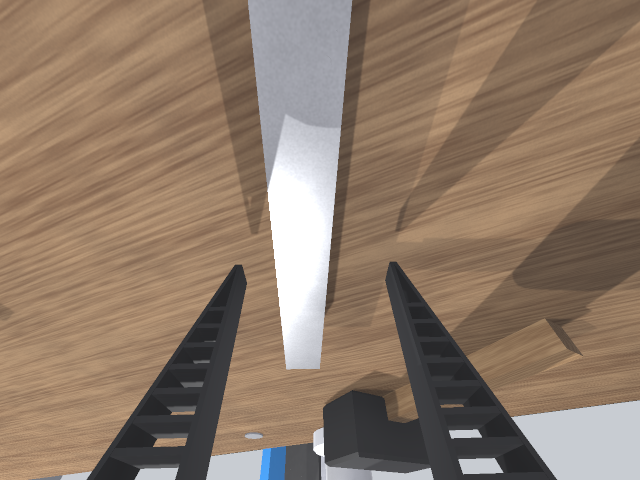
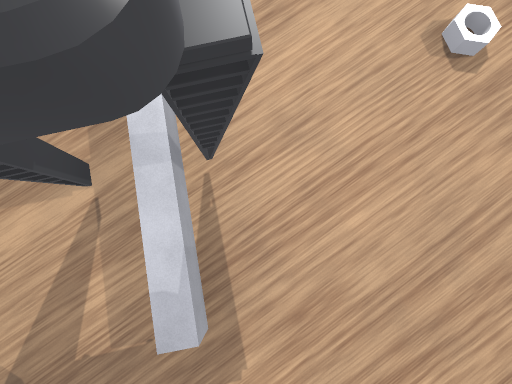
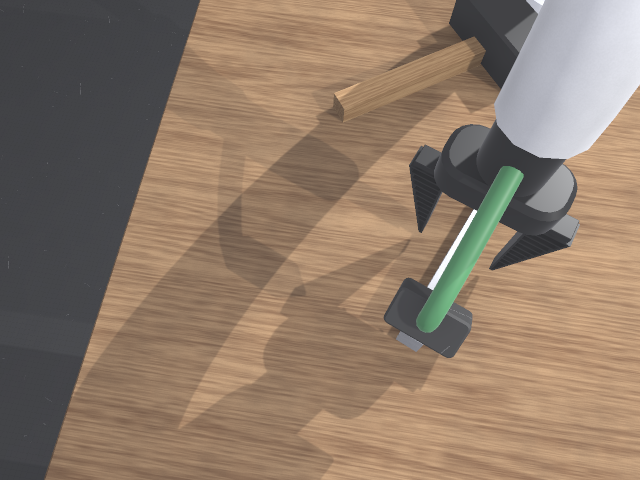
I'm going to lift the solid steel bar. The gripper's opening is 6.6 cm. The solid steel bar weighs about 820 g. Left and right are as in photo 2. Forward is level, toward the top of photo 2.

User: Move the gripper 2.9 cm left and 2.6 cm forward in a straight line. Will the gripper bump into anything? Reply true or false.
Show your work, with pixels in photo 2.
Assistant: Path of the gripper's tip: [147, 162] to [100, 119]
Height above the table: 1.7 cm to 1.7 cm
After 2.7 cm, a finger hits the solid steel bar at [162, 99].
Answer: true
